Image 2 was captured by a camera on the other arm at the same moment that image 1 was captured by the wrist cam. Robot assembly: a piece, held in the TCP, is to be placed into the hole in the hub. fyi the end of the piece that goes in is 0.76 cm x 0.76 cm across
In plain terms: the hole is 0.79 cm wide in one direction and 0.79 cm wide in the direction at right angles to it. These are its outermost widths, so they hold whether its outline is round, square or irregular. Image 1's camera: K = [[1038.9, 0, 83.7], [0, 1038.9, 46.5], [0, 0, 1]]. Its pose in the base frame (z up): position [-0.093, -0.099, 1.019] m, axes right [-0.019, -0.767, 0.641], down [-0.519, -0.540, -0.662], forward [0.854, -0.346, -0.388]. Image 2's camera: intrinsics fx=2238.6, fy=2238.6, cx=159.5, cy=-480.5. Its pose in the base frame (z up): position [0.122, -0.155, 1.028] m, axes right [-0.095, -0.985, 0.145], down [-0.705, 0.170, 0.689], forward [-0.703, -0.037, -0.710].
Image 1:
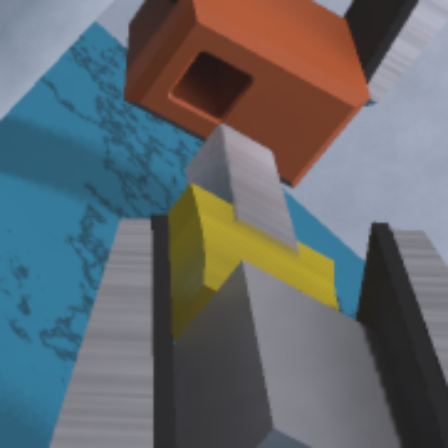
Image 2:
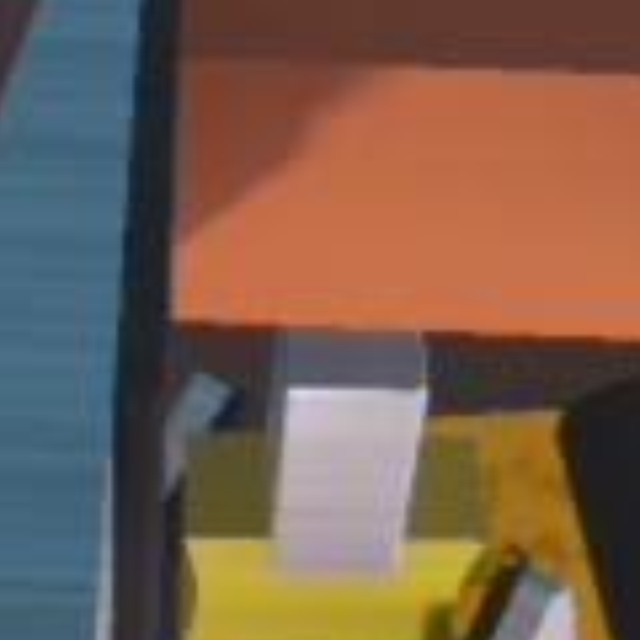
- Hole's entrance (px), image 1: (210, 87)
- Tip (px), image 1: (228, 159)
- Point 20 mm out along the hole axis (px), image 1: (216, 176)
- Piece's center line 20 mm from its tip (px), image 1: (247, 259)
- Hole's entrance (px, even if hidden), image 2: (347, 164)
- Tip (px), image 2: (352, 327)
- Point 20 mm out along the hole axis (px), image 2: (324, 342)
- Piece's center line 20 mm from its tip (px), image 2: (329, 506)
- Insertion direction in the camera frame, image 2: [0.01, -0.70, -0.71]
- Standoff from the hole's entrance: 16 mm
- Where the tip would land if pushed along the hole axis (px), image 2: (375, 179)
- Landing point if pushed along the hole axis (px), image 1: (222, 87)

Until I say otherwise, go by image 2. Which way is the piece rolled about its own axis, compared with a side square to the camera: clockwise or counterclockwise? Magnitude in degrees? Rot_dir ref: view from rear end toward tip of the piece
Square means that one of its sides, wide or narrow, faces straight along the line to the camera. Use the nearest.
10 deg clockwise

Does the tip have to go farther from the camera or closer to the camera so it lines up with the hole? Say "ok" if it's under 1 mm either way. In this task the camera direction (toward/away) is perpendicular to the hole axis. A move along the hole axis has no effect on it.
ok

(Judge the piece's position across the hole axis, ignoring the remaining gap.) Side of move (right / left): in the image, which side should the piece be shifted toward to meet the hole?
Left

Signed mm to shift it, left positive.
1 mm

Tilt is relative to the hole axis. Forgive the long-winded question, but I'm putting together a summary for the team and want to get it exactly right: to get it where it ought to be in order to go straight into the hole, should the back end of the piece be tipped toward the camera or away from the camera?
Away

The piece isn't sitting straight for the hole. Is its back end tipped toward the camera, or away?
Toward

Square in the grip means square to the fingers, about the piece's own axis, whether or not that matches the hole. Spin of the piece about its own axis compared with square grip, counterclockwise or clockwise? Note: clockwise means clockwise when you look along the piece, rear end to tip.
Clockwise
